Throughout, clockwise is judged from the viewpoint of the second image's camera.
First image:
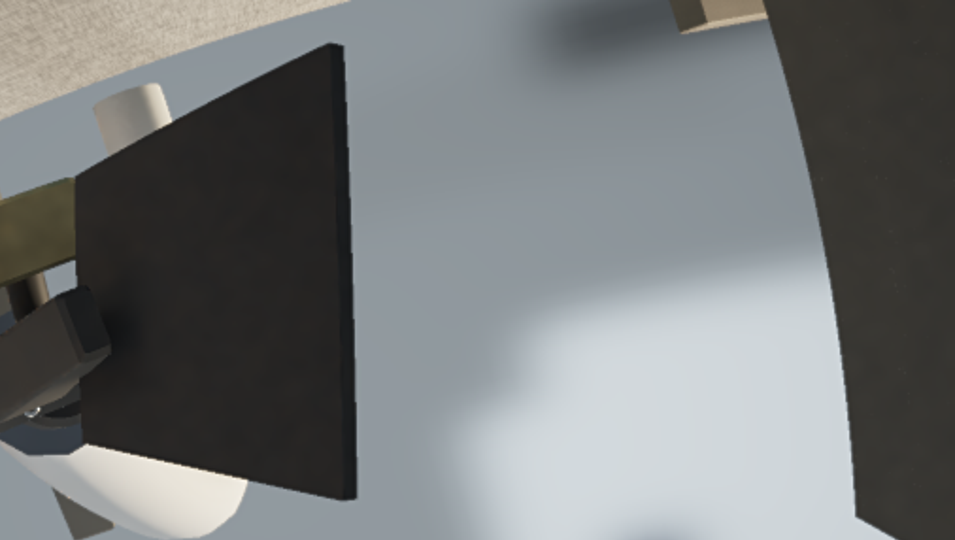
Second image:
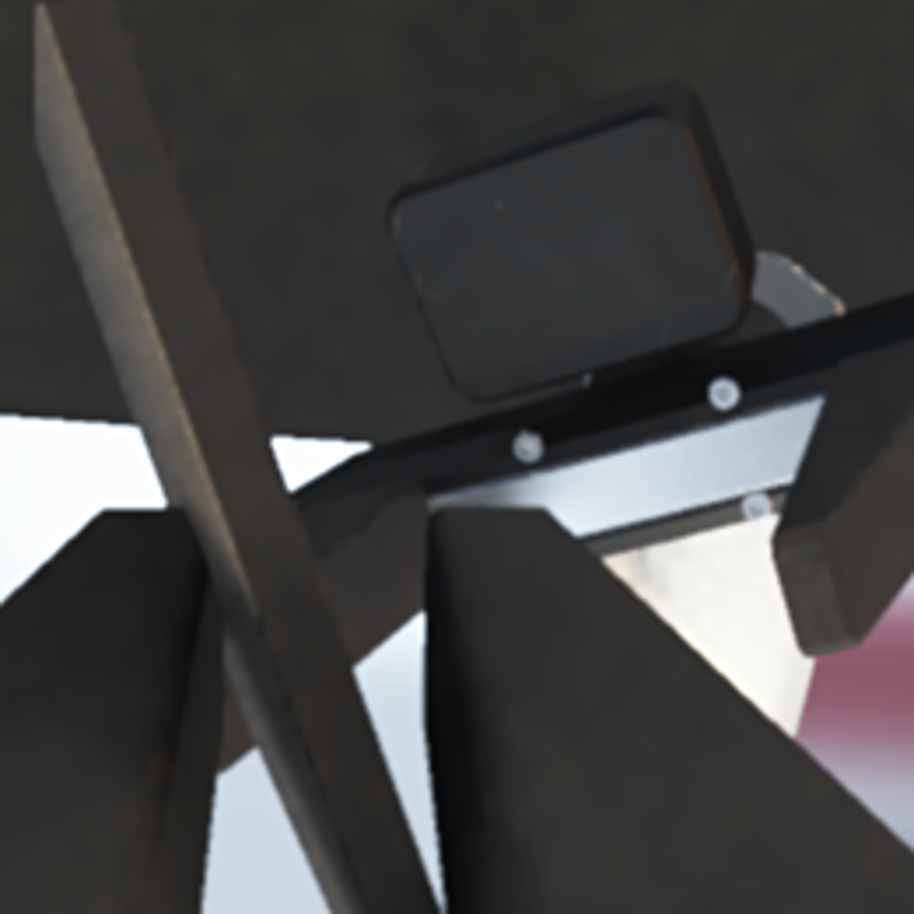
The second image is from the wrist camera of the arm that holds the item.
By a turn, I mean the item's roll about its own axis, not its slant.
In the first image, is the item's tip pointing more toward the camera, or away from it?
toward
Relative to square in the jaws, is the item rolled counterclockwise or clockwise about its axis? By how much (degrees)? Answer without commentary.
counterclockwise, 19°
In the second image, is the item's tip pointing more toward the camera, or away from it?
away
